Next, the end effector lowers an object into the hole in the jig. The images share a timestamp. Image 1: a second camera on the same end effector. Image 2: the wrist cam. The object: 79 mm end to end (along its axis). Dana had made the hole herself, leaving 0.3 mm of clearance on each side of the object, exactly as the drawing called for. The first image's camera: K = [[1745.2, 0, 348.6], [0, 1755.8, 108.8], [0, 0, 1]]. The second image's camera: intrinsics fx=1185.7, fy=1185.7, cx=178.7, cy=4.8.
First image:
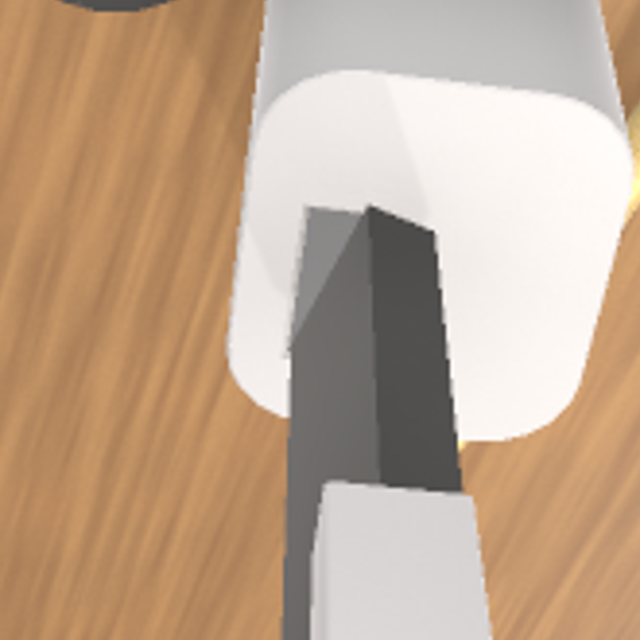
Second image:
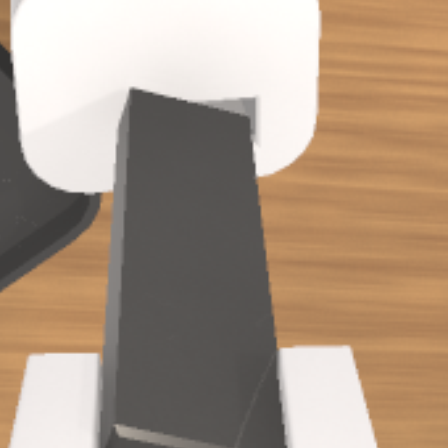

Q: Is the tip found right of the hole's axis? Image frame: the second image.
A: No
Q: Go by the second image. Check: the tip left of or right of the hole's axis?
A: Left
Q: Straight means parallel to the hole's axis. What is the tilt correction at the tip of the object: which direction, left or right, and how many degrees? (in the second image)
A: Left, 6°
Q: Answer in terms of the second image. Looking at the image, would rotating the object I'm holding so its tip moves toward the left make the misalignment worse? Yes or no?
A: No
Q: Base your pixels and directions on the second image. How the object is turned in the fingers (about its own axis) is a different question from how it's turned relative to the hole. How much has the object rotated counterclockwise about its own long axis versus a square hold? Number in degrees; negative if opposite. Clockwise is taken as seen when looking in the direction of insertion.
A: -18
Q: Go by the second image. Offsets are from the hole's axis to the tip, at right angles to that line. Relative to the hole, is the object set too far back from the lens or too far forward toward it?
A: Too far forward toward the lens, 3.2 mm.
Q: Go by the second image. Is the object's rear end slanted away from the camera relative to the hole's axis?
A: No
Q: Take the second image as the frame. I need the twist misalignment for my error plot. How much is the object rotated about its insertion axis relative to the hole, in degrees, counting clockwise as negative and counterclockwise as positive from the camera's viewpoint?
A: -18°
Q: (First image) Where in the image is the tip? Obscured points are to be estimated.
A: (361, 285)
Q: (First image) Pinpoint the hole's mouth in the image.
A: (336, 289)
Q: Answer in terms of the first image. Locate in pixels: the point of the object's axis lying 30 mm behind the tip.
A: (366, 438)
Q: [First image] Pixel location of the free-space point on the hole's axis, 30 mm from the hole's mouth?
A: (331, 464)
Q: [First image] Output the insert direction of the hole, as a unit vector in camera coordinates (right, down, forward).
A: [0.01, -0.54, 0.84]
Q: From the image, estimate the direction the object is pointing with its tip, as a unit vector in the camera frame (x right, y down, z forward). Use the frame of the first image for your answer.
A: [-0.01, -0.45, 0.89]
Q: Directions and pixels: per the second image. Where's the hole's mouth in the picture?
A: (194, 128)
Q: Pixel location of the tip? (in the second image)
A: (183, 119)
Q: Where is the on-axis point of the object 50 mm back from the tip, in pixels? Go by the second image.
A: (188, 310)
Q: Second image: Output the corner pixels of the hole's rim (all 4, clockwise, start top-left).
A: (131, 110), (255, 100), (255, 144), (133, 155)
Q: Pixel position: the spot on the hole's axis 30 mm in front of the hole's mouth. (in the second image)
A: (219, 231)
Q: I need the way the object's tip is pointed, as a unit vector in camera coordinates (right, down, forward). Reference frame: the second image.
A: [-0.01, -0.45, 0.89]
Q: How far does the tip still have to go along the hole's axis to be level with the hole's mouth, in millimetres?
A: 1.3 mm
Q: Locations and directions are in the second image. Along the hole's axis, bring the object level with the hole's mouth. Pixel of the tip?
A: (182, 115)
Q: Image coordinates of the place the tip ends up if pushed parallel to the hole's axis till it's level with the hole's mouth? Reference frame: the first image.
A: (361, 278)
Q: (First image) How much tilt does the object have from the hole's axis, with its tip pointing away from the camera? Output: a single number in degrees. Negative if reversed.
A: 6
